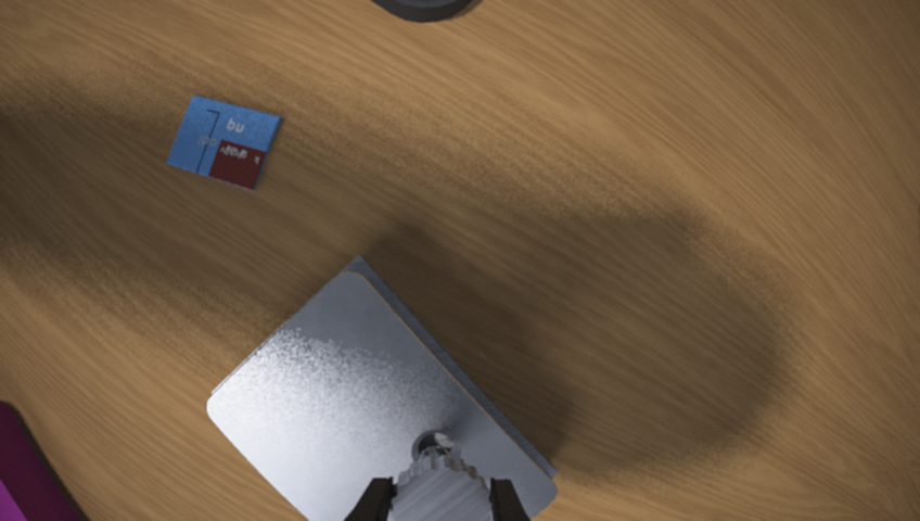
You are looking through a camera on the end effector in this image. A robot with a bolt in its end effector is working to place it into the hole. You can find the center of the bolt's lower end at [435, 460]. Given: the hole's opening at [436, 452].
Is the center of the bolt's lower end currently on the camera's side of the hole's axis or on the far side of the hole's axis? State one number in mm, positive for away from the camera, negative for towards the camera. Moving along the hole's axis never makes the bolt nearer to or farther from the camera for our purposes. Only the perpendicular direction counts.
-0.2

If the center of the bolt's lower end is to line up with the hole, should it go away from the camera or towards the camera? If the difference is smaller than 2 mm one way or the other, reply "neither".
neither

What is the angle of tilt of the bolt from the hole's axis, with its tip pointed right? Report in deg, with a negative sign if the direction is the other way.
0.0
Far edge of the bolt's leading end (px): [437, 474]
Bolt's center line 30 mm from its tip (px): [441, 511]
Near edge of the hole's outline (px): [434, 435]
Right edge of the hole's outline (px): [454, 450]
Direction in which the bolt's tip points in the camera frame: [-0.10, 0.00, 0.99]
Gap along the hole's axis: 6.8 mm
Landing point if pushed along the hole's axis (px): [434, 451]
